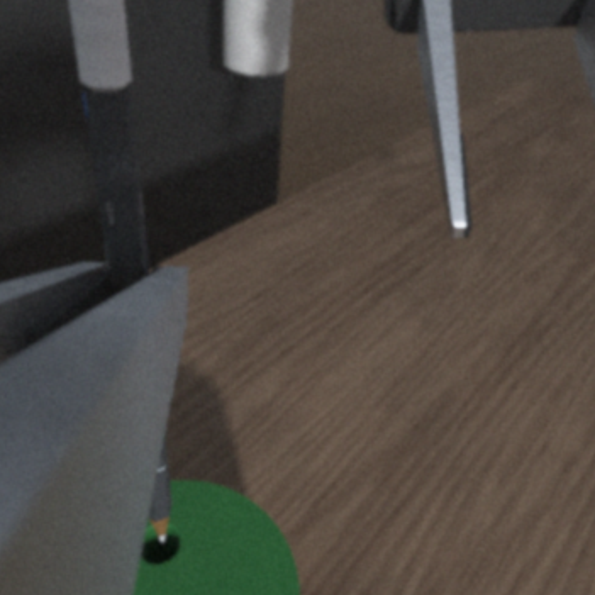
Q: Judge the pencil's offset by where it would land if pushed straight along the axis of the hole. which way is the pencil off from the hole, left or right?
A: right

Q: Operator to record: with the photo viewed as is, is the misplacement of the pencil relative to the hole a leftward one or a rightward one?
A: Rightward

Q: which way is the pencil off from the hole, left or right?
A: right
